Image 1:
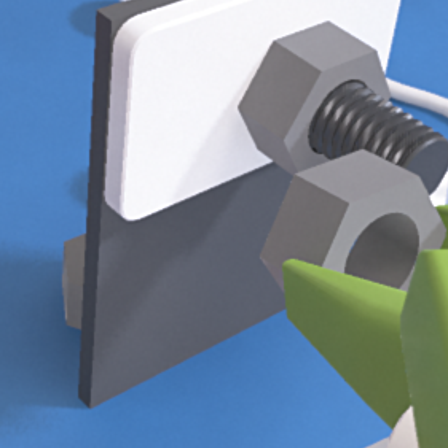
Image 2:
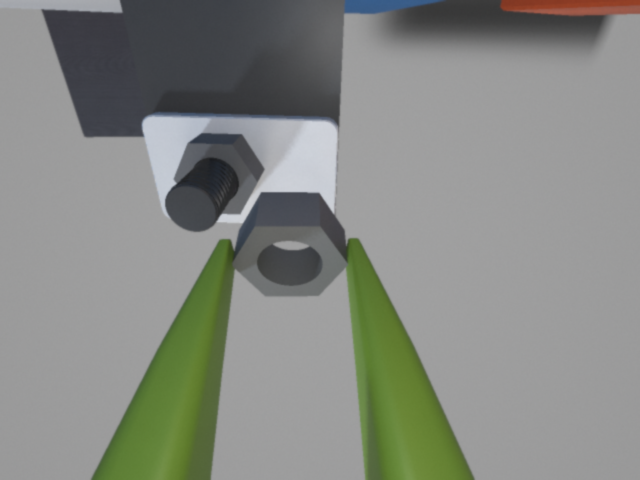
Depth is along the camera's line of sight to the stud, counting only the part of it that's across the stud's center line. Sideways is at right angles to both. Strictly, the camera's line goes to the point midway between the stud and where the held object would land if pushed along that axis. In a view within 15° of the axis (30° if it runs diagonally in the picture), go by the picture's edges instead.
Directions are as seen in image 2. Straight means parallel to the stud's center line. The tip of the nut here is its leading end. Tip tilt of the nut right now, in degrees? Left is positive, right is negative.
+10°
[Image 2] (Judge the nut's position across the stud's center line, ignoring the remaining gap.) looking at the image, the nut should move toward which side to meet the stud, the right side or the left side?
the left side
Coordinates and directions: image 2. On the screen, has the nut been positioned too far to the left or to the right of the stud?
It has been positioned too far to the right.
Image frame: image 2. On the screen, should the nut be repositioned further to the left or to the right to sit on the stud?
It should be repositioned further to the left.
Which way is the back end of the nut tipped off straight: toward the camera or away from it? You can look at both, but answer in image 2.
The back end is tipped away from the camera.
